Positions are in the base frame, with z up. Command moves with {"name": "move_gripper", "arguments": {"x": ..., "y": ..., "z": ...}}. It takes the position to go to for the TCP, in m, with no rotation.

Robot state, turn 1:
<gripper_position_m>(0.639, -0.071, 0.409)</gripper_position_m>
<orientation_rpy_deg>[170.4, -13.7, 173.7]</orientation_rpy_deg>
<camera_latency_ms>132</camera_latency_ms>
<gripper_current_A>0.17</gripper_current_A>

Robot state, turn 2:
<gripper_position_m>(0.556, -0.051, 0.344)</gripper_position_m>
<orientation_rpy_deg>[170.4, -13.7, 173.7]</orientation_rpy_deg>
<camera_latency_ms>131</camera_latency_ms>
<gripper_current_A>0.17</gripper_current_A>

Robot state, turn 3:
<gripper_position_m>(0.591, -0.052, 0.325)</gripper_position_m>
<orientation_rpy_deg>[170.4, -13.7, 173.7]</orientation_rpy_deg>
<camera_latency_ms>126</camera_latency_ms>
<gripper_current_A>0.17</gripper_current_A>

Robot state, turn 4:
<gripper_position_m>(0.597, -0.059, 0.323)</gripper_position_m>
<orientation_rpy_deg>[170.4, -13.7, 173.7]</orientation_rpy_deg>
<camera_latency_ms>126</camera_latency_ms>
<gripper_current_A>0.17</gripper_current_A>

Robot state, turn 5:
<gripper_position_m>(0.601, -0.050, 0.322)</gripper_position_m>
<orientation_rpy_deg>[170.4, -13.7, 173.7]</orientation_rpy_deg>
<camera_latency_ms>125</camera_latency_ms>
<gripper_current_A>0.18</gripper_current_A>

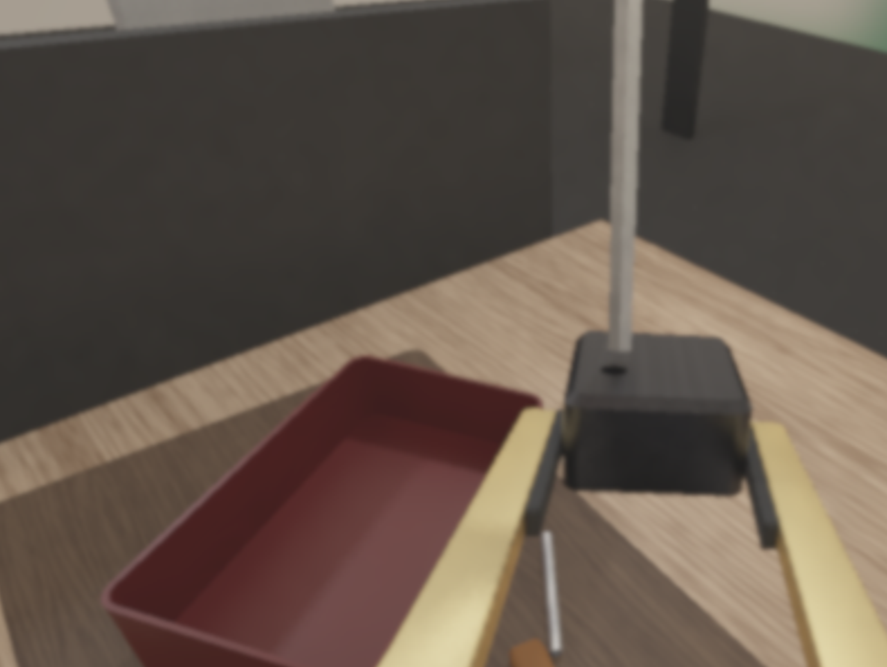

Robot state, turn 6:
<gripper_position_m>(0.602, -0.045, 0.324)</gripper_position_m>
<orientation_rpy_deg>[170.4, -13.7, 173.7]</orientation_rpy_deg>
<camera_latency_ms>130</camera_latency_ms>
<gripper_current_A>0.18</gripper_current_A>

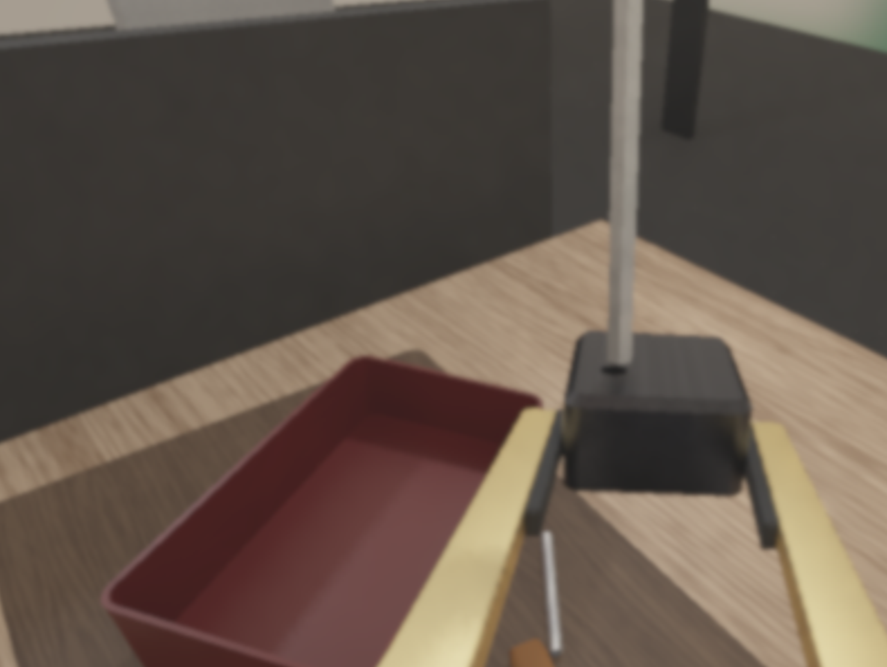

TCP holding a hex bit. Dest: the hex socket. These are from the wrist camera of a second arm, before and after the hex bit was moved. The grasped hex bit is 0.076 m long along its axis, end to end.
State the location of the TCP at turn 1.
(0.639, -0.071, 0.409)

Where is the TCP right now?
(0.602, -0.045, 0.324)
